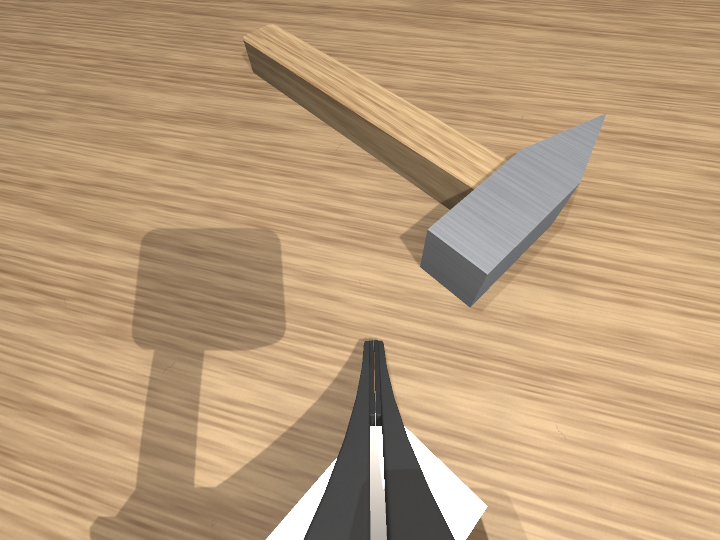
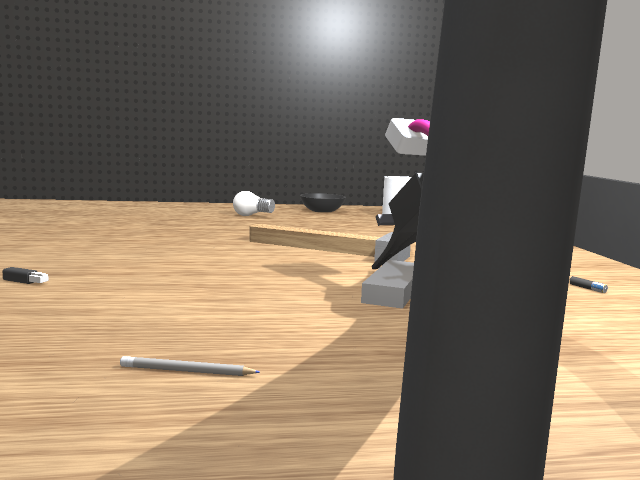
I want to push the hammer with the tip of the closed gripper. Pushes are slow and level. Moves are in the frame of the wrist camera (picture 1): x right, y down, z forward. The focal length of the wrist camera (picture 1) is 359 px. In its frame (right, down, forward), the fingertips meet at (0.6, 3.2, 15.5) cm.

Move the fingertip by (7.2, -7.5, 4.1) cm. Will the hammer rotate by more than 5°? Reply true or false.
false
